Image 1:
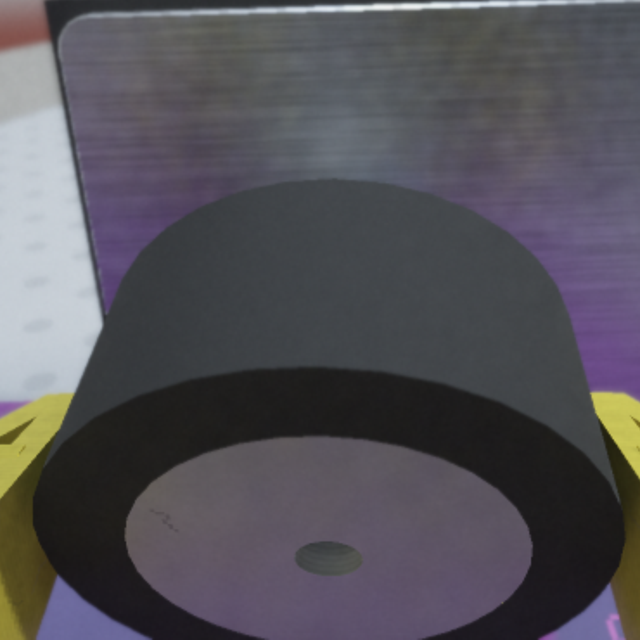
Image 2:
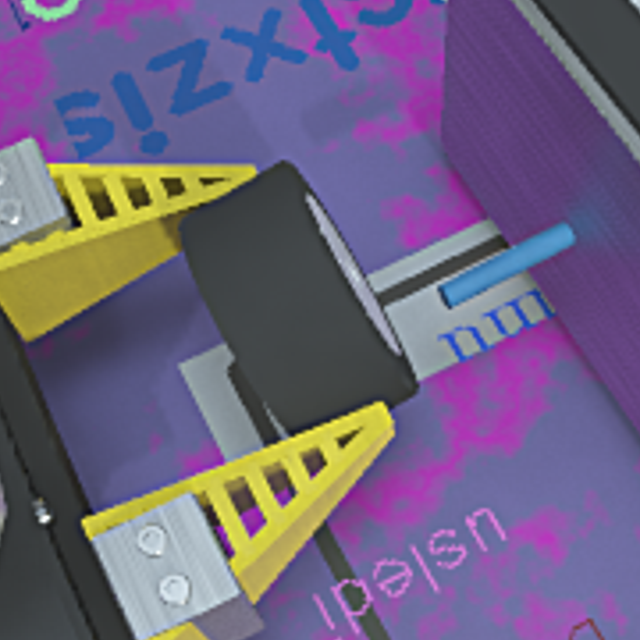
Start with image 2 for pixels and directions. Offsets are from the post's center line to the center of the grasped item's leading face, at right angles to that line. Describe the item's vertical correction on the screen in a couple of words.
Move it down
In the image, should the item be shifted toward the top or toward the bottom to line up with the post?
Toward the bottom
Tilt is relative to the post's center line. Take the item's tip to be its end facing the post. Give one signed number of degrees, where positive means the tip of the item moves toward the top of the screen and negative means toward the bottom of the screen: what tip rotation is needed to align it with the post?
-3
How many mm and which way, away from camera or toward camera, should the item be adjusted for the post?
6.7 mm away from the camera.
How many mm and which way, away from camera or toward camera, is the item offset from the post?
6.7 mm toward the camera.
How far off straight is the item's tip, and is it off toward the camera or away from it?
16°, toward the camera
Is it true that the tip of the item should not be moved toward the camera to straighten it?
Yes
